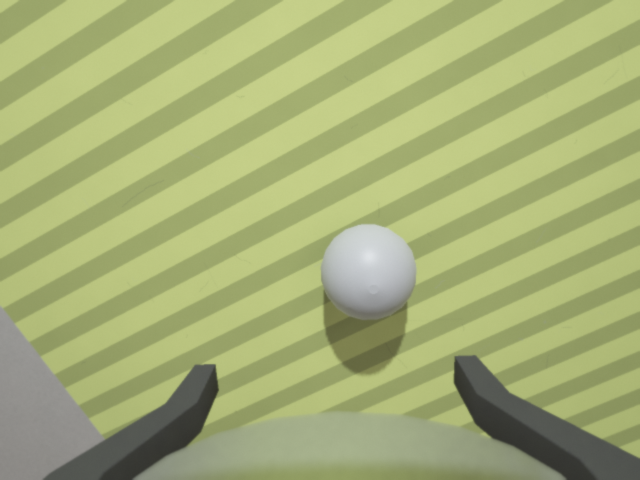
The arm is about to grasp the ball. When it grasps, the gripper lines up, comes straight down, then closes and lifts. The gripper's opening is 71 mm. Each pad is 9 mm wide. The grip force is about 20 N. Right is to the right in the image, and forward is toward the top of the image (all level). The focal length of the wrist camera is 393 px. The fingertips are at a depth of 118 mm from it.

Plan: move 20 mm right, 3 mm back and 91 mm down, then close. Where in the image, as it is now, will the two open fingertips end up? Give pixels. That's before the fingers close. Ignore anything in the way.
(300, 281) and (435, 276)

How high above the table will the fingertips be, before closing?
32 mm

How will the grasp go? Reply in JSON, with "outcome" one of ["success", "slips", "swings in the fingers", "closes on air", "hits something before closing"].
{"outcome": "success"}
